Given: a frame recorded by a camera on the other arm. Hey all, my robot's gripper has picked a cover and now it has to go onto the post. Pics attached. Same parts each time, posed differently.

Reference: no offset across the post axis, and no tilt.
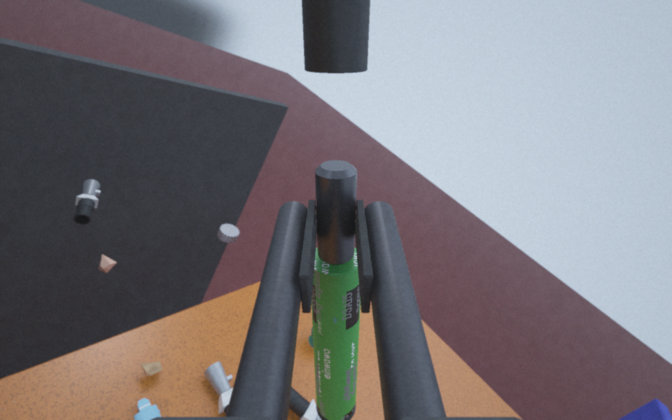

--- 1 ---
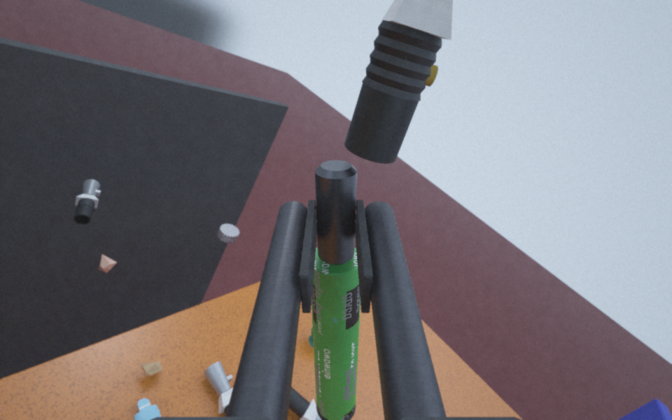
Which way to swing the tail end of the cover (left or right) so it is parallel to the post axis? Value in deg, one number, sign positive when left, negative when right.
15.6

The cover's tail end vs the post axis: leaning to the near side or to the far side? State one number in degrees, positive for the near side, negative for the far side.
1.0

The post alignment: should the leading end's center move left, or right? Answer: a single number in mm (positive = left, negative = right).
11.5

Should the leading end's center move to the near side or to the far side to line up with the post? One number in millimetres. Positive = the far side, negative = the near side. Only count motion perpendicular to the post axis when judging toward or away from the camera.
-4.3

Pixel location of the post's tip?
(335, 165)

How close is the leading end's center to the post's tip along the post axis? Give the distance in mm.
3.6 mm
